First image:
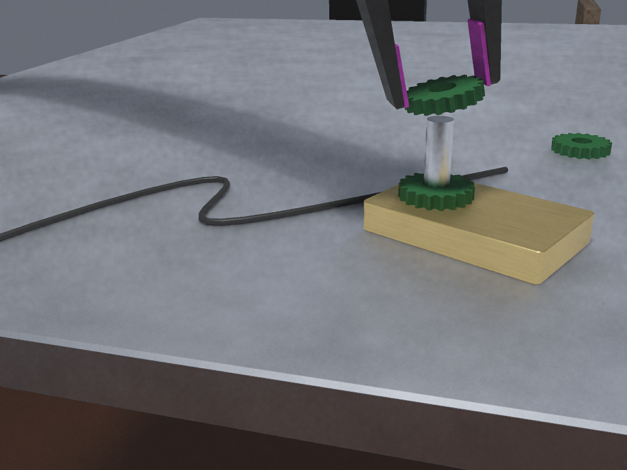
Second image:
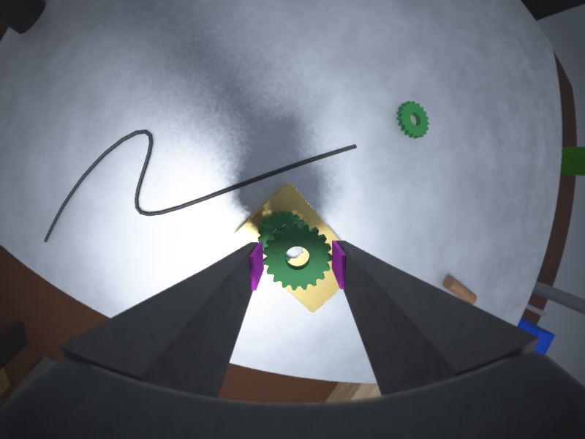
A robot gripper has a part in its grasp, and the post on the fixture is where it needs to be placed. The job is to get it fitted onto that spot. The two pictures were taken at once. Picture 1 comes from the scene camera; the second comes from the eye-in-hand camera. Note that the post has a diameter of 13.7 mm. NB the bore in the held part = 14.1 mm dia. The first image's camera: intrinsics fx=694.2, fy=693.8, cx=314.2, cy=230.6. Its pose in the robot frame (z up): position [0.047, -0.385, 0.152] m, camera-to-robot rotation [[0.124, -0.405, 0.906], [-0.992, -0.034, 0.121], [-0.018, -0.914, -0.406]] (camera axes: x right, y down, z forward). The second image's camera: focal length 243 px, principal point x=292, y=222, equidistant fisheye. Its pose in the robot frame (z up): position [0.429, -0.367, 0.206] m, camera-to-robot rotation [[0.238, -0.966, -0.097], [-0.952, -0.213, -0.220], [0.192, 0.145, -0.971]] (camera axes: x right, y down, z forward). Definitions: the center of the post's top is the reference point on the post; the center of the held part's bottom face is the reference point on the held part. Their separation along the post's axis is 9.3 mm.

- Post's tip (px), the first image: x=440, y=119
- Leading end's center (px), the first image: x=444, y=101
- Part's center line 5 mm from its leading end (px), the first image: x=443, y=92
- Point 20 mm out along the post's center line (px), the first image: x=442, y=79
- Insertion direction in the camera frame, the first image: [0.02, 0.91, 0.41]
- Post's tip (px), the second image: x=292, y=248
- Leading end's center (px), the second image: x=297, y=254
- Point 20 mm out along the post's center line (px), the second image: x=299, y=257
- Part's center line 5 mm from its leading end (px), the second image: x=297, y=257
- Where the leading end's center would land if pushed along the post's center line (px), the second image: x=294, y=250
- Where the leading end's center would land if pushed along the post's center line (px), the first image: x=443, y=119
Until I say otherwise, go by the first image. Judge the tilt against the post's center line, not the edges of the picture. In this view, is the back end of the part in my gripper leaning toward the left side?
Yes
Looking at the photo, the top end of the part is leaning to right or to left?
left
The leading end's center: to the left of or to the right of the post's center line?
Right
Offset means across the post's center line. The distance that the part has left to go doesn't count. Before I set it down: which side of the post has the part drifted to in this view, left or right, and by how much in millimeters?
Right, 2 millimeters
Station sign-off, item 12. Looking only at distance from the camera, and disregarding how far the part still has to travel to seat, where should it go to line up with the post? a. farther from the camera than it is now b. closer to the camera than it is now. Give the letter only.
a
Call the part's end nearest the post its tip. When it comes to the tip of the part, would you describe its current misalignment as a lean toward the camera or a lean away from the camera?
Away
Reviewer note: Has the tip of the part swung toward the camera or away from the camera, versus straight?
The tip has swung 4° away from the camera.
